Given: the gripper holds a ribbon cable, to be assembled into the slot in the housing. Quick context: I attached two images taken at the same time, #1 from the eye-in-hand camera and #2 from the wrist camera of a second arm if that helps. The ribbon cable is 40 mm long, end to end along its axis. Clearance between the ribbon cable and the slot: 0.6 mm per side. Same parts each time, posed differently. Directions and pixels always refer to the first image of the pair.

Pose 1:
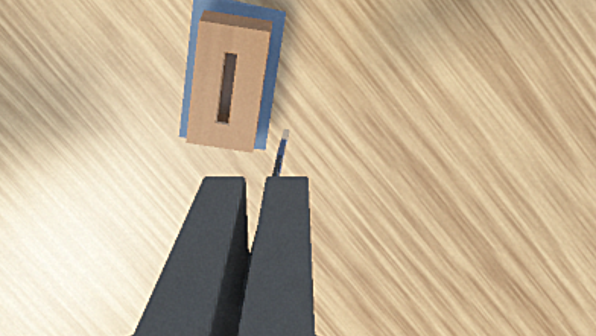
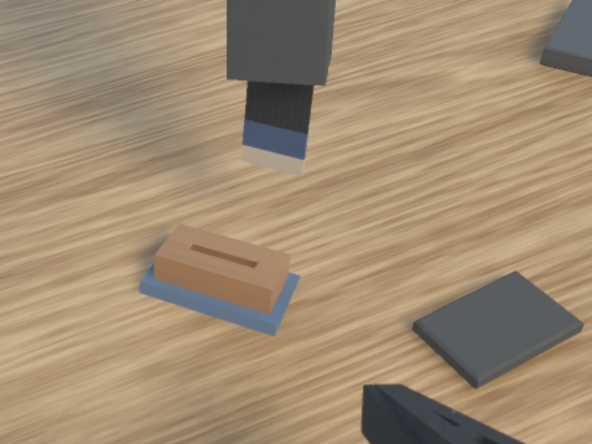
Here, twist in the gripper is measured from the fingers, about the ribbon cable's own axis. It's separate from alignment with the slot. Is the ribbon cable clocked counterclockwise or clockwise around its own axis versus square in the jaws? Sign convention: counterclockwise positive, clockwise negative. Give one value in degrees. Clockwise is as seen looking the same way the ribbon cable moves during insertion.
-12

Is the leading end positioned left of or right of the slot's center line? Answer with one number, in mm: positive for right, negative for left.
12.5
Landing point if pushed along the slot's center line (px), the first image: (286, 123)
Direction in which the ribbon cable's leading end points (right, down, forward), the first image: [0.06, -0.41, 0.91]

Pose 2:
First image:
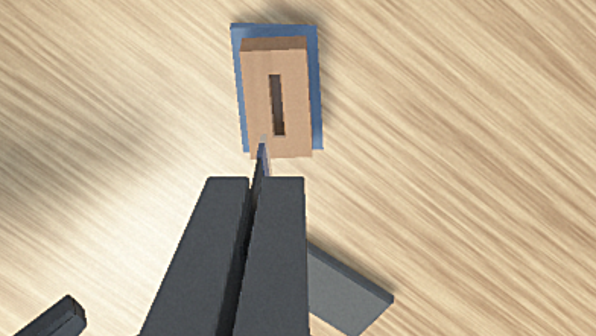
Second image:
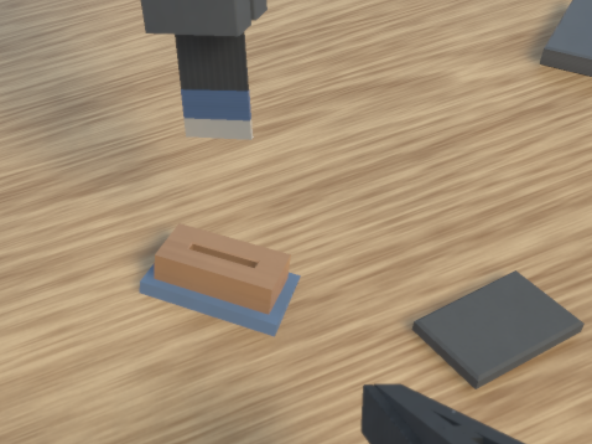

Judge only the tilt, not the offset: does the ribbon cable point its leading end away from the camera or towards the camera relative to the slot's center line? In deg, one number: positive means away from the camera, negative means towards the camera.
9

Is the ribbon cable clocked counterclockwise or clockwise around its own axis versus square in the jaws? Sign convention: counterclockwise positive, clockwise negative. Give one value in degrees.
6

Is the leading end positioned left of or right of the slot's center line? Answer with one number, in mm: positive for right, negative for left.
-0.5
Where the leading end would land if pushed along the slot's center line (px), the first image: (275, 94)
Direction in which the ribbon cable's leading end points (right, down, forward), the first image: [0.00, -0.36, 0.93]

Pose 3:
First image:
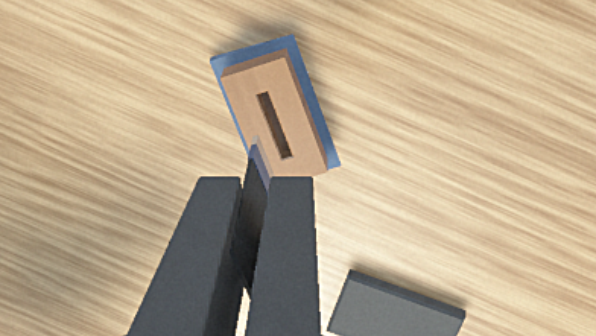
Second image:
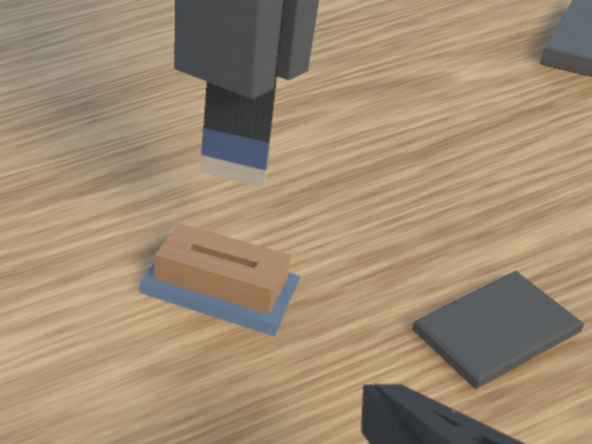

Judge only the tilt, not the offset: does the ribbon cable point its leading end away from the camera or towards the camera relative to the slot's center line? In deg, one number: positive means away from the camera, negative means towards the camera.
0

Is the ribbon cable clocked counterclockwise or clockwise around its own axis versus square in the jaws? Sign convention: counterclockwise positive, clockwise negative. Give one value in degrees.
18

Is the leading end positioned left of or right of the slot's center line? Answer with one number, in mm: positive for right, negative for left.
0.2
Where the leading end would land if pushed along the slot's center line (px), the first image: (275, 128)
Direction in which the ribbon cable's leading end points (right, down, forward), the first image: [0.00, -0.36, 0.93]

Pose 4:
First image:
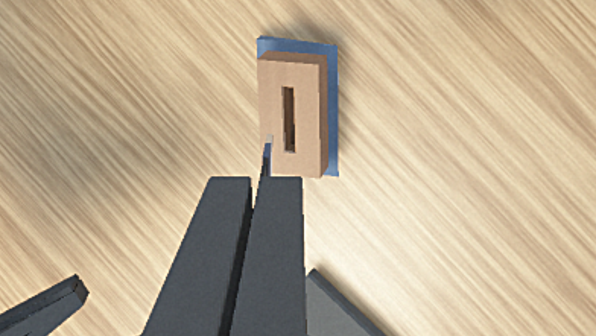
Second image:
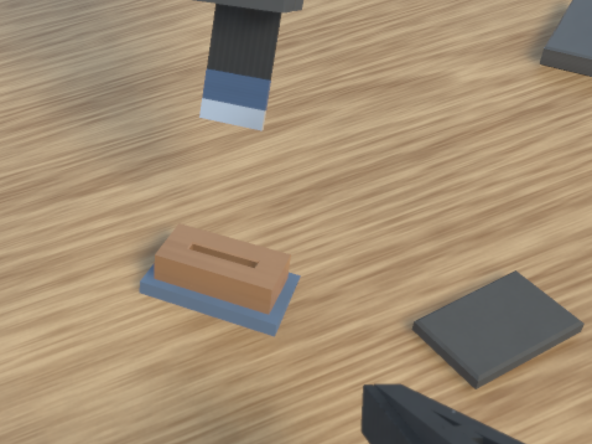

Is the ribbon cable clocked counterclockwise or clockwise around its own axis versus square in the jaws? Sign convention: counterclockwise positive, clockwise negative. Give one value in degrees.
-3

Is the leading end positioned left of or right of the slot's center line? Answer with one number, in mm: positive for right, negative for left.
5.6
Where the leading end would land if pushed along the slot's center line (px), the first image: (314, 111)
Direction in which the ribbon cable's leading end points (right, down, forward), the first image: [0.00, -0.36, 0.93]
